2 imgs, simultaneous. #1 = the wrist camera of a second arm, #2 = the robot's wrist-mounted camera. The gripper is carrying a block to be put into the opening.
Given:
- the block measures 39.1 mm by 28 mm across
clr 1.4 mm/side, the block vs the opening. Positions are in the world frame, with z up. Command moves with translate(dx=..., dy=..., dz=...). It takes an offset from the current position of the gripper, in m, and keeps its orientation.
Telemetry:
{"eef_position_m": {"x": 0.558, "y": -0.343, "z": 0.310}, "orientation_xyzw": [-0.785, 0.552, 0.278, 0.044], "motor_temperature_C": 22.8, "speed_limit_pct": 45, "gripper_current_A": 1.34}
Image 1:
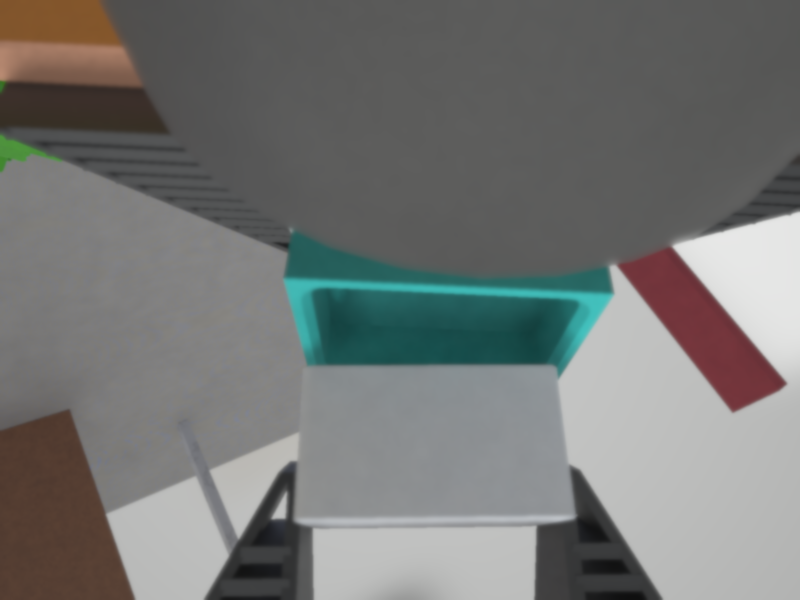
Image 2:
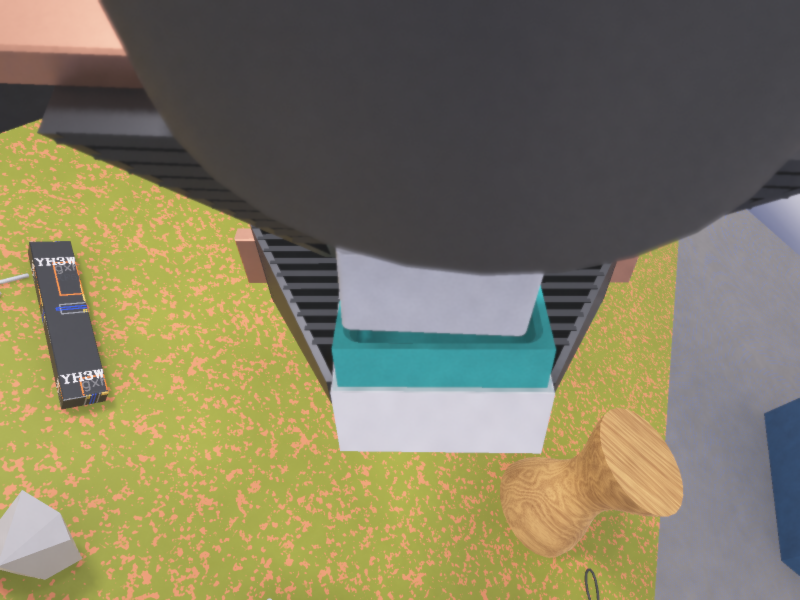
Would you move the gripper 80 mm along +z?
translate(dx=0.000, dy=0.000, dz=0.080)
